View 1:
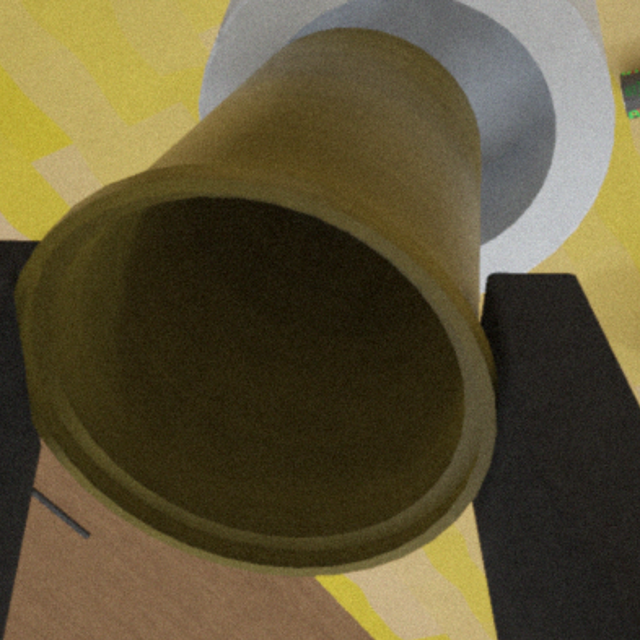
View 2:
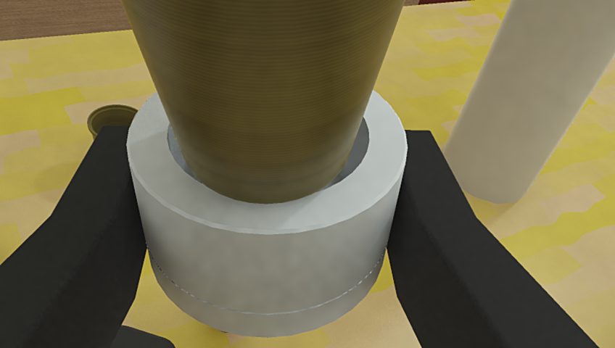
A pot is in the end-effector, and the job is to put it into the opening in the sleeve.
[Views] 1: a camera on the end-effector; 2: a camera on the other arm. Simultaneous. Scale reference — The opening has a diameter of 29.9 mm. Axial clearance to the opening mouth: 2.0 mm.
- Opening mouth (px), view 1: (404, 138)
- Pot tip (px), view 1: (359, 143)
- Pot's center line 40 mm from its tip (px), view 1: (248, 394)
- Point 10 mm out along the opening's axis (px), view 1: (399, 189)
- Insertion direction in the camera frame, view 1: [0.07, -0.63, 0.77]
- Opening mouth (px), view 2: (269, 128)
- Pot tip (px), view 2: (266, 136)
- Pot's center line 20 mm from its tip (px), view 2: (265, 15)
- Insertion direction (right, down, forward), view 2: [-0.05, 0.74, 0.67]
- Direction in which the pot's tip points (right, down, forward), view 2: [-0.05, 0.64, 0.77]
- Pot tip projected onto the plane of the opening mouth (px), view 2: (266, 146)
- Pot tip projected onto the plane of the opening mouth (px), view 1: (361, 134)
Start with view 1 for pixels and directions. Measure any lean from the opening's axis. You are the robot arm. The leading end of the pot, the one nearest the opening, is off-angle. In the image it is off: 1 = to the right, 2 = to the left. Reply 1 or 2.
1
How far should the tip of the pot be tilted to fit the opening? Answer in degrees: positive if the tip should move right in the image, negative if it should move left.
-8°
